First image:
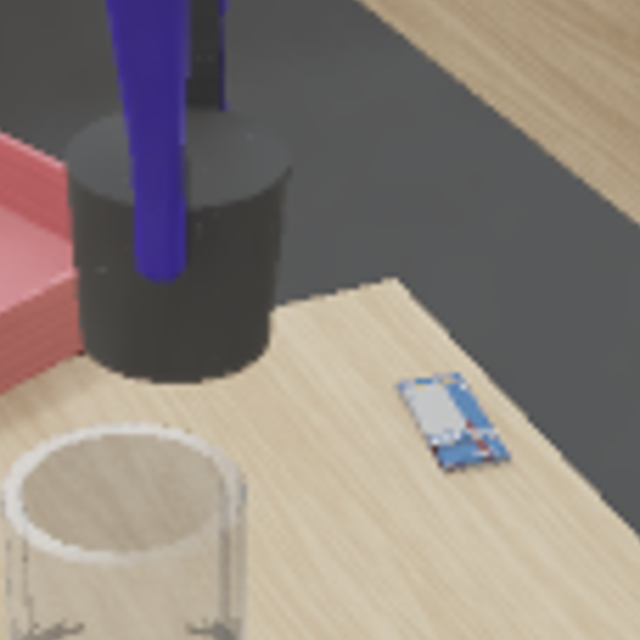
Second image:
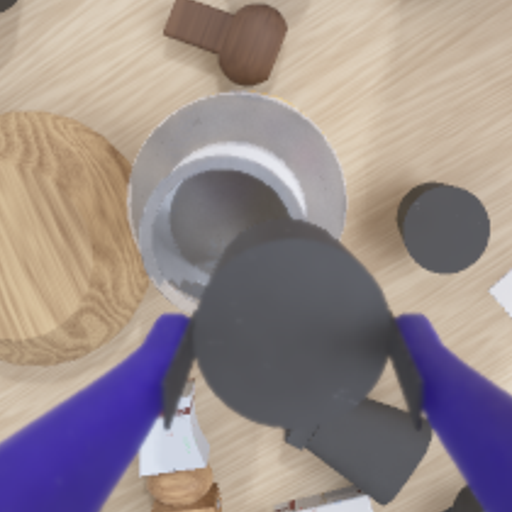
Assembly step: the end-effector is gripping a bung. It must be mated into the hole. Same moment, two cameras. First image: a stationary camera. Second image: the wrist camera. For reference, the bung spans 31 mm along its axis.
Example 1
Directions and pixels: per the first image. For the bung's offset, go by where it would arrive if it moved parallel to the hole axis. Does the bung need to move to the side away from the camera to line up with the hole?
No
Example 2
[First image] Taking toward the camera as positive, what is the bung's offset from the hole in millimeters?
-12.4 mm
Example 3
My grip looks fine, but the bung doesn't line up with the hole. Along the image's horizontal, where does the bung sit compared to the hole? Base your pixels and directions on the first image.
To the right of it.
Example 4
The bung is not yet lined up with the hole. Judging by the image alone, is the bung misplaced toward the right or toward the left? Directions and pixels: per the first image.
Toward the right
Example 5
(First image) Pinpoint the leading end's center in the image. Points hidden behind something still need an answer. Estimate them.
(175, 335)
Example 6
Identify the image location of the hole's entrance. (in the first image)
(123, 491)
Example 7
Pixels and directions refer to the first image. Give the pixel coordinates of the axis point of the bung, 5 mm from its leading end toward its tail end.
(175, 307)
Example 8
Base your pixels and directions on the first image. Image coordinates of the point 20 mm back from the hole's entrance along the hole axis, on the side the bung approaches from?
(119, 383)
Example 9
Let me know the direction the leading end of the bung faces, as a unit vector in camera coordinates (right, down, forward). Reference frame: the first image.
[0.02, 0.79, 0.61]
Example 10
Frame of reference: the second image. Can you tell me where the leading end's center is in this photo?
(284, 289)
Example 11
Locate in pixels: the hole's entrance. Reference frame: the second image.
(222, 240)
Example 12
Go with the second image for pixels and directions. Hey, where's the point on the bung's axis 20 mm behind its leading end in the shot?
(289, 318)
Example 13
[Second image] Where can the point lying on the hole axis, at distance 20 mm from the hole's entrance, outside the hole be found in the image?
(216, 258)
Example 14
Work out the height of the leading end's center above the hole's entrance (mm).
20.5
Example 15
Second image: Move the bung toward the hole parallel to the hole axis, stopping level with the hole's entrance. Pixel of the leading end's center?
(283, 267)
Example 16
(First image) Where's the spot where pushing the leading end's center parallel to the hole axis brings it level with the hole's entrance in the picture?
(177, 444)
